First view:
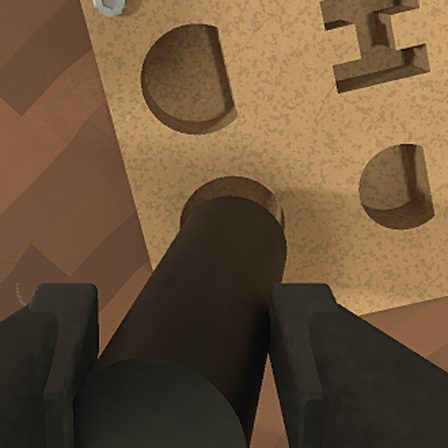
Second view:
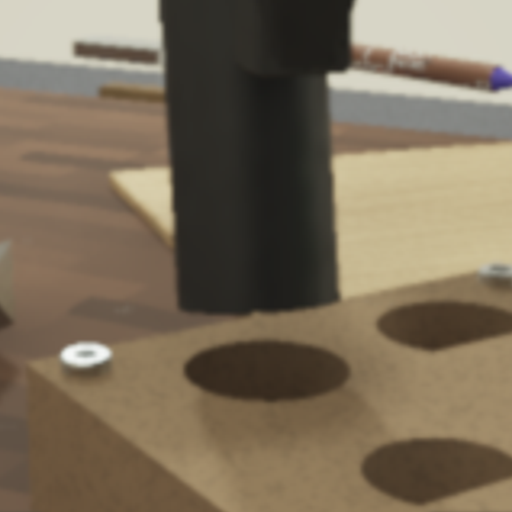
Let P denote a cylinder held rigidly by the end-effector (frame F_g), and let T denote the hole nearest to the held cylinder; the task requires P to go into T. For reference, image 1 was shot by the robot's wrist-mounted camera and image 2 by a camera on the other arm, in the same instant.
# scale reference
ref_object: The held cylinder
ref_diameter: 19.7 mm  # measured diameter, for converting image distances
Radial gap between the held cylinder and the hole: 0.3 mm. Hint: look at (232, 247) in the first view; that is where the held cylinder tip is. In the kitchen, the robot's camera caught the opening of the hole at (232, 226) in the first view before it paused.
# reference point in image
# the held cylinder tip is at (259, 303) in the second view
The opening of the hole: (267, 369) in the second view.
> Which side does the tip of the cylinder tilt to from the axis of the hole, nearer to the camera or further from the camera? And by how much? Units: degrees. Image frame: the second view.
nearer, 12°
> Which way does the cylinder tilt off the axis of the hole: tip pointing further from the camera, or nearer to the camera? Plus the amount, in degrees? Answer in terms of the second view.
nearer, 12°
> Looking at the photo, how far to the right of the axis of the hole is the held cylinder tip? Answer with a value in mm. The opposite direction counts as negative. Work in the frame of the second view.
-1.0
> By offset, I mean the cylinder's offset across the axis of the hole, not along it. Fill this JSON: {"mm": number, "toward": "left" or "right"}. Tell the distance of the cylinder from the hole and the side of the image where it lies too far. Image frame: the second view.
{"mm": 1.0, "toward": "left"}
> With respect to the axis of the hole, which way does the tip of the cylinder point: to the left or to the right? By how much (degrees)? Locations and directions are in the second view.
right, 4°
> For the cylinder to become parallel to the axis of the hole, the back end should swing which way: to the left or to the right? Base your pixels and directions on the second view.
right
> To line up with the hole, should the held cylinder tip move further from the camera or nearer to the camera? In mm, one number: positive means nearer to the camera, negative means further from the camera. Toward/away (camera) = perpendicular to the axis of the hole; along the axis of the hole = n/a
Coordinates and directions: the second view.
0.1
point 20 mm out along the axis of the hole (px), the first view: (240, 268)
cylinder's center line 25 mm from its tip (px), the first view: (208, 308)
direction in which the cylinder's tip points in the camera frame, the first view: [0.21, -0.20, 0.96]
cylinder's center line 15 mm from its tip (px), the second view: (252, 179)
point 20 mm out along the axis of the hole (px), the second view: (268, 210)
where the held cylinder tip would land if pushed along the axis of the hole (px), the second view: (258, 368)
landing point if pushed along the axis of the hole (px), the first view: (229, 231)
